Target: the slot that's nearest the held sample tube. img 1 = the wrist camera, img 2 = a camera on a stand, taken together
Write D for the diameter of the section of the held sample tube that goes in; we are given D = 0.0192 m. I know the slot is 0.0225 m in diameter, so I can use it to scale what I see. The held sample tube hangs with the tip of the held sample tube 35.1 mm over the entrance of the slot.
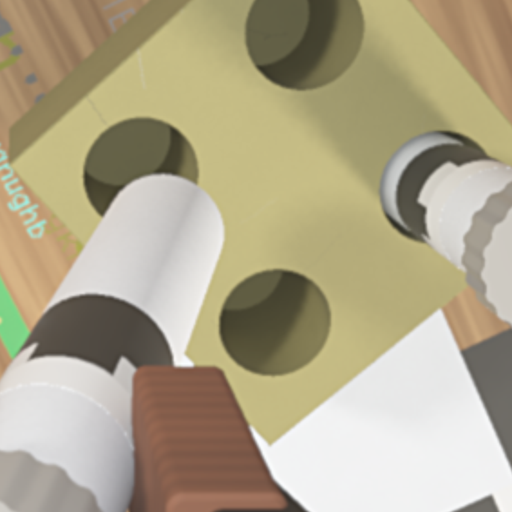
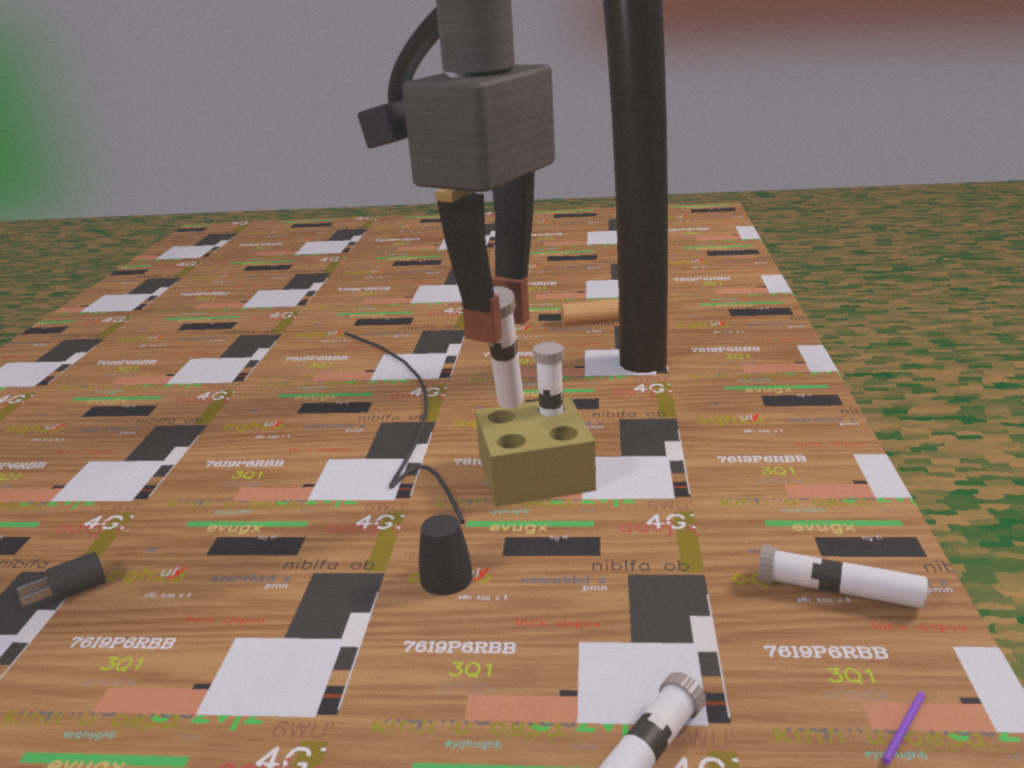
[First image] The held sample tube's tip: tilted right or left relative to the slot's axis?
Right
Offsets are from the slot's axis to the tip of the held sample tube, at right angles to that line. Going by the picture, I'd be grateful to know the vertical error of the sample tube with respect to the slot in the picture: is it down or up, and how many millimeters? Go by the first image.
Down, 1.8 mm
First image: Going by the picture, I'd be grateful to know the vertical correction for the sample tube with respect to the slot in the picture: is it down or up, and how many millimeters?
Up, 1.8 mm
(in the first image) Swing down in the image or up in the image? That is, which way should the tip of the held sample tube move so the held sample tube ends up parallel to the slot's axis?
Down
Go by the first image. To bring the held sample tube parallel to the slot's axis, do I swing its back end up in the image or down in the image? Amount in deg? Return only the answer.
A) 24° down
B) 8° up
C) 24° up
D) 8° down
B
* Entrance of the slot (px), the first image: (140, 174)
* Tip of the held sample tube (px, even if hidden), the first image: (165, 228)
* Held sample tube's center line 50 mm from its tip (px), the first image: (96, 369)
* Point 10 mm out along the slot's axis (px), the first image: (146, 185)
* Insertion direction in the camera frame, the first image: [0.00, -0.24, 0.97]
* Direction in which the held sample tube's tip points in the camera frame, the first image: [0.29, -0.35, 0.89]
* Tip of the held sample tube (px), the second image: (510, 399)
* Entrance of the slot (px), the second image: (511, 441)
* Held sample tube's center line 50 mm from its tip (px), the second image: (503, 350)
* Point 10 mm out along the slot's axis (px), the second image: (510, 429)
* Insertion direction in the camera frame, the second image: [0.06, 0.90, 0.44]
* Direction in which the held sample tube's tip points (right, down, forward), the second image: [0.10, 0.71, 0.70]
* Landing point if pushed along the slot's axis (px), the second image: (513, 441)
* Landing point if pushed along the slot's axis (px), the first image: (143, 183)
